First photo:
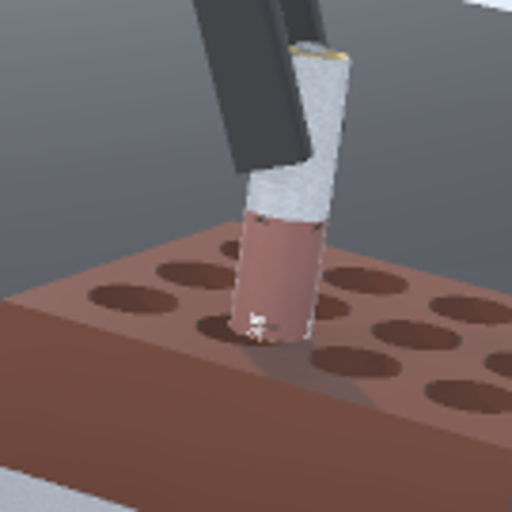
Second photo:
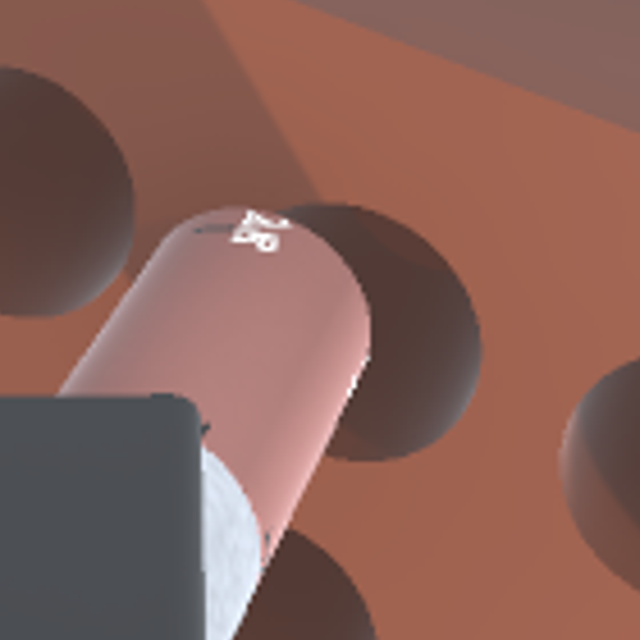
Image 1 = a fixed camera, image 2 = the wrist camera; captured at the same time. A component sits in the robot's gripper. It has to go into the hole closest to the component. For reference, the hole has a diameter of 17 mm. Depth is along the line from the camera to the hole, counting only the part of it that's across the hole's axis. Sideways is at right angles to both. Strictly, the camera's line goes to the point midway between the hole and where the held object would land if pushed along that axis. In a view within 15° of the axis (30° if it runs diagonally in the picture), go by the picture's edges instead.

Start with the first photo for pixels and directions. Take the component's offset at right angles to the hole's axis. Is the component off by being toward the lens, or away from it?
Toward the lens, 2 mm.
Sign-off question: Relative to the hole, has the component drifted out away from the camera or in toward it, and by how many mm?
In toward the camera, 2 mm
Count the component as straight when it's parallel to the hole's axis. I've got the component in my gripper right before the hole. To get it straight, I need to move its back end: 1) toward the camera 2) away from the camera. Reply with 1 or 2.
1
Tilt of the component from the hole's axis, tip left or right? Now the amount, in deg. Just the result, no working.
1° left
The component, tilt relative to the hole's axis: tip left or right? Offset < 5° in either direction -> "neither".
neither
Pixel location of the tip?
(269, 333)
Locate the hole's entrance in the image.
(242, 330)
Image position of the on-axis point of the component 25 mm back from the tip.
(289, 194)
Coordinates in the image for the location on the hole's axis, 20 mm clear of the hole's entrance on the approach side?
(255, 221)
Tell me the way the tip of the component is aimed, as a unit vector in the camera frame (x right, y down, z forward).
[-0.14, 0.96, 0.25]
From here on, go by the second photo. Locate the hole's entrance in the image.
(344, 333)
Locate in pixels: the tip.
(258, 310)
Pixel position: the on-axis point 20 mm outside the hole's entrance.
(239, 505)
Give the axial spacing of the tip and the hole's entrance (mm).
1
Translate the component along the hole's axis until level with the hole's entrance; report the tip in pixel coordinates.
(262, 305)
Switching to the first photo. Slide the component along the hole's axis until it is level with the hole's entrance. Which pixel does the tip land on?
(269, 337)
